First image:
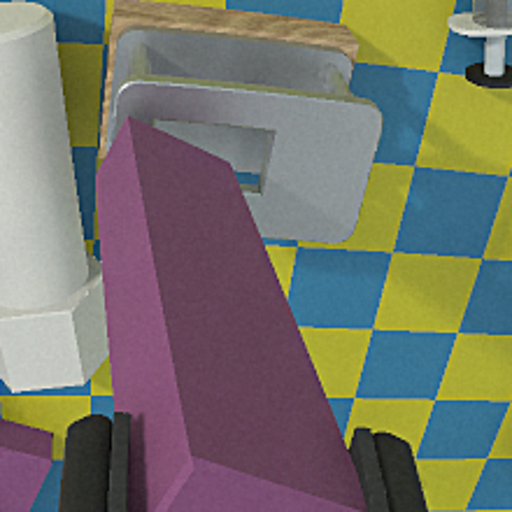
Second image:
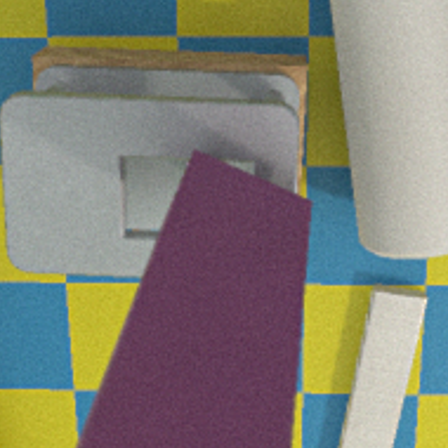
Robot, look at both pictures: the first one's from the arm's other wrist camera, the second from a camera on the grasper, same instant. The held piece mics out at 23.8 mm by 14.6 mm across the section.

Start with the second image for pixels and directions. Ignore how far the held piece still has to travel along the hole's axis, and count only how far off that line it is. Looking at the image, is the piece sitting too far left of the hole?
No
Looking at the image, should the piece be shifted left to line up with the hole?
Yes
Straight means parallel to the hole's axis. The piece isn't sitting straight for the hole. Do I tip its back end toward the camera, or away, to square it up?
Toward
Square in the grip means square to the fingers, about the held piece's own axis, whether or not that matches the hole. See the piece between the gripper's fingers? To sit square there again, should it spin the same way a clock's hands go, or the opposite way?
It should spin the opposite way to a clock's hands, by 23°.
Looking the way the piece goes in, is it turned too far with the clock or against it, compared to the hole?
With it
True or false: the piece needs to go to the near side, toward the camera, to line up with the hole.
False
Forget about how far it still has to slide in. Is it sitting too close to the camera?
Yes
